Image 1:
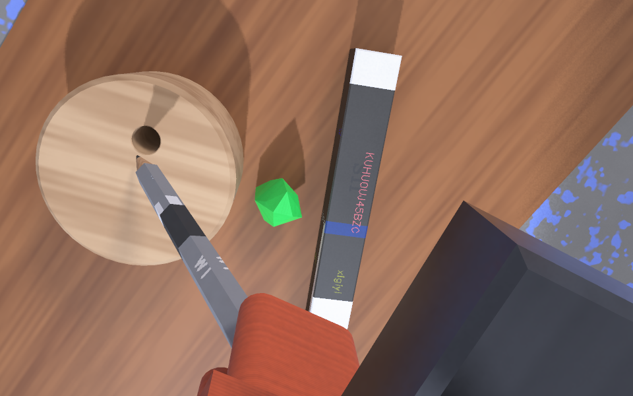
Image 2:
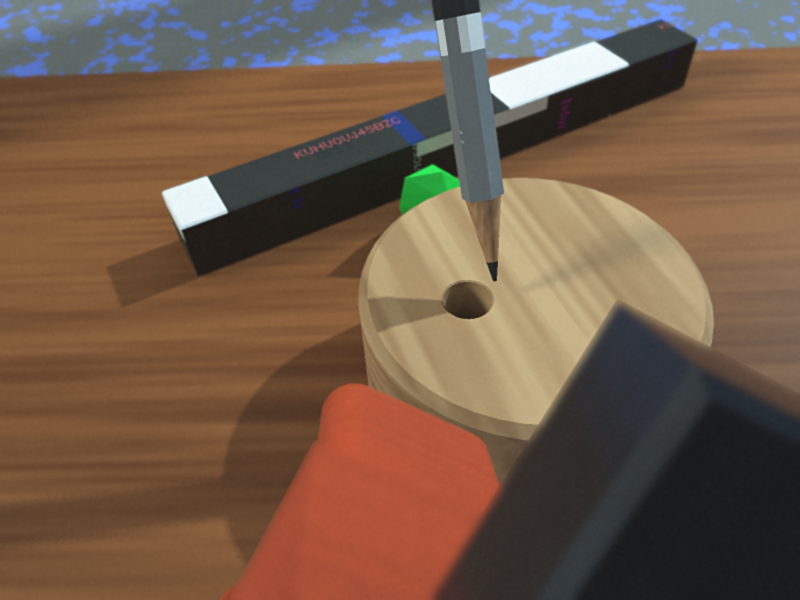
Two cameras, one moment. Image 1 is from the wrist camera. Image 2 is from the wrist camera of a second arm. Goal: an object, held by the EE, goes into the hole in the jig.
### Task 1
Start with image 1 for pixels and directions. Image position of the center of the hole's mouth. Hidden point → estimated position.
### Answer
(145, 140)
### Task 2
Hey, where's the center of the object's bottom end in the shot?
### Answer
(137, 156)
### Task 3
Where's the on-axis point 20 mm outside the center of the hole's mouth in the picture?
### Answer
(127, 151)
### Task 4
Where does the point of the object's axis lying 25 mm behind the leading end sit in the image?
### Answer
(153, 183)
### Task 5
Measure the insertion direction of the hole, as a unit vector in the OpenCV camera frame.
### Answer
[-0.05, -0.29, 0.96]
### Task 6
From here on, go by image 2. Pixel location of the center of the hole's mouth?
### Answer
(467, 299)
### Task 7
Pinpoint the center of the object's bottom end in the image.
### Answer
(494, 280)
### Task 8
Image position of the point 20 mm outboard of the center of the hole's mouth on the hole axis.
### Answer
(471, 224)
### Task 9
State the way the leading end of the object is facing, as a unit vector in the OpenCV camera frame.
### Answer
[0.18, 0.92, 0.36]
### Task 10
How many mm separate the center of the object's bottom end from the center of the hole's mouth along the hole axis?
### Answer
3.9 mm
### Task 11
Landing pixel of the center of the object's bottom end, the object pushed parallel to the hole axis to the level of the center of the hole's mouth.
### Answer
(493, 294)
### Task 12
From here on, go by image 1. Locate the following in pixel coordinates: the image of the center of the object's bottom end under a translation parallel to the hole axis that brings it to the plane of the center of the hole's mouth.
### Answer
(140, 154)
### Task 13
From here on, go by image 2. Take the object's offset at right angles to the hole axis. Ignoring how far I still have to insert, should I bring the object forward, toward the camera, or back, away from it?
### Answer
I should bring it forward.
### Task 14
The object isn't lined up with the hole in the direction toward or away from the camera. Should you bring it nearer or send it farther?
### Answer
Nearer
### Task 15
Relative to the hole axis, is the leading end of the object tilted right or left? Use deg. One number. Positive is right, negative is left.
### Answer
11.8
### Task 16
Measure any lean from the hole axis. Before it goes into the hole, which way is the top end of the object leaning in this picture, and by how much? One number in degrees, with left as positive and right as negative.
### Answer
11.8°
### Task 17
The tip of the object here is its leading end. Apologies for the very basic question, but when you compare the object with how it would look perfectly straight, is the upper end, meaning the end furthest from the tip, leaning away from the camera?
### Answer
Yes
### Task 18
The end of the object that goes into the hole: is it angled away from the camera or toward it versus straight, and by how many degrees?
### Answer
Toward the camera, 25.6°
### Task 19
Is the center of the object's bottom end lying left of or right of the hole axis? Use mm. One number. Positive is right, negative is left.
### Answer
5.1
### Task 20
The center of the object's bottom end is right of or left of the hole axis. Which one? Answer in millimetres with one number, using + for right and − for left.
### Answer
5.1
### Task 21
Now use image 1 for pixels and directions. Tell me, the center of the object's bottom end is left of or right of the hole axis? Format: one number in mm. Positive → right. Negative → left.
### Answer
-2.3
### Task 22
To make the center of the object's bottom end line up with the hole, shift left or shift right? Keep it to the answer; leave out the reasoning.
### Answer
Right
